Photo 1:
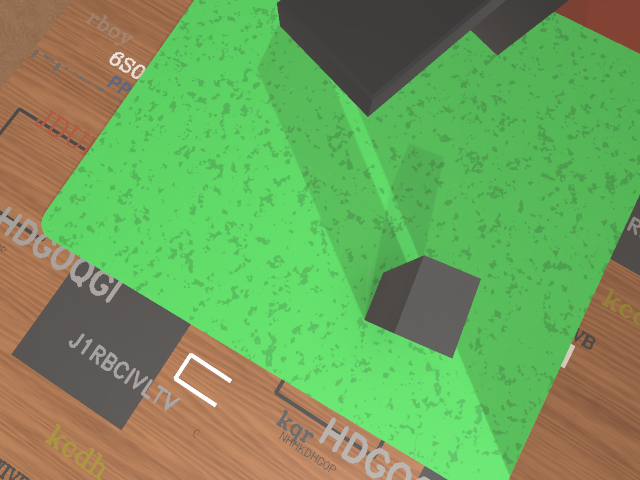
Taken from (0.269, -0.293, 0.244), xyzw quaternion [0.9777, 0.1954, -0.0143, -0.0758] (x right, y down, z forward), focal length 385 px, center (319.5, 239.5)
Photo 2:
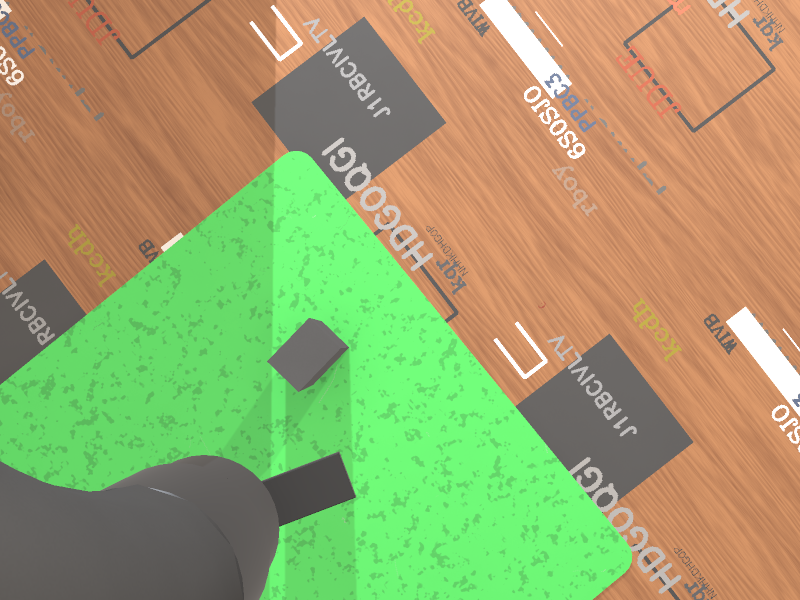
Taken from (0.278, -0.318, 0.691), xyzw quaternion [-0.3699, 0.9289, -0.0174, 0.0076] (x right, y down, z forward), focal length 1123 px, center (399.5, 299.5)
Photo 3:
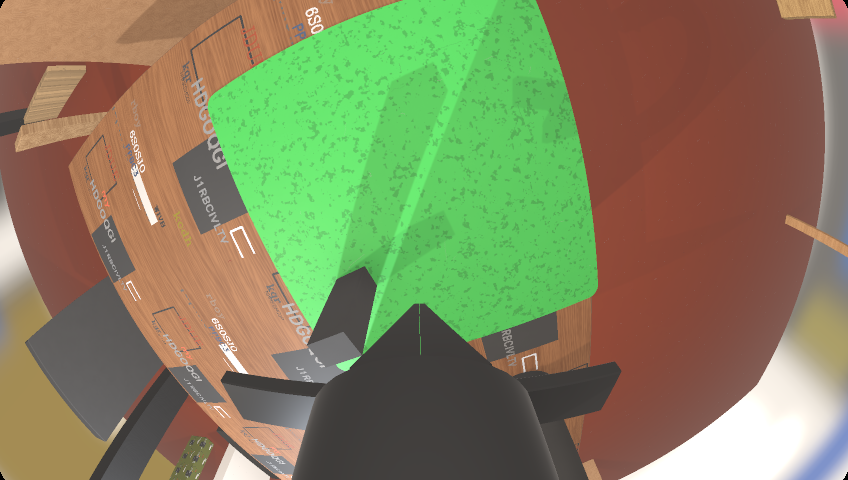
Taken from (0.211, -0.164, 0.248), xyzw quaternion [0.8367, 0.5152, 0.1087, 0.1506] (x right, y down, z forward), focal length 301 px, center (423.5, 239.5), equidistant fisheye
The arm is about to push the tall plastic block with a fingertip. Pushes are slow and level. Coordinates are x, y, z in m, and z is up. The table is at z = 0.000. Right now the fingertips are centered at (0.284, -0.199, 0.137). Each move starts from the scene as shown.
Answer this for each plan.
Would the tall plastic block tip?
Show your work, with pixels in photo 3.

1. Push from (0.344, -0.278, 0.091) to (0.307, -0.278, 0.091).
Center of mass: (346, 311)
Path: (361, 375) to (332, 342)
The push is 0.091 m up, and the edge of the base is 0.012 m past the center of mass.
Tipping takes table friction over about 0.1, and most tables have more.
Answer: Yes.

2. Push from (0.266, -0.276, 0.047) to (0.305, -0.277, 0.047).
Center of mass: (346, 311)
Path: (317, 265) to (343, 304)
The push is 0.047 m up, and the edge of the base is 0.012 m past the center of mass.
Tipping takes table friction over about 0.3, and most tables have more.
Answer: Yes.
